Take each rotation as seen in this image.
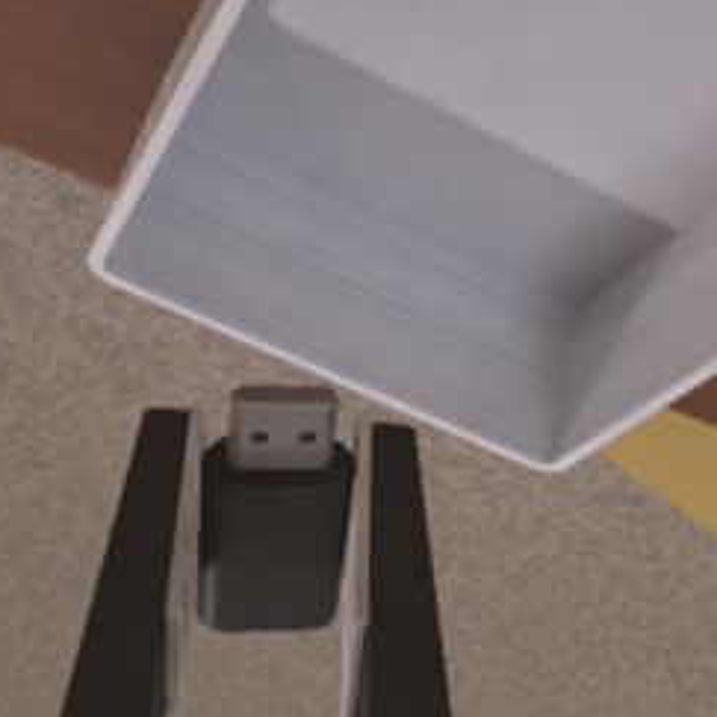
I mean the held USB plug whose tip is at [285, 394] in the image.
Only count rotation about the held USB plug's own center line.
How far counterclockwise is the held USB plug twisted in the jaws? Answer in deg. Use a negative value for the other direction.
6
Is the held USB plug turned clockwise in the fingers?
No
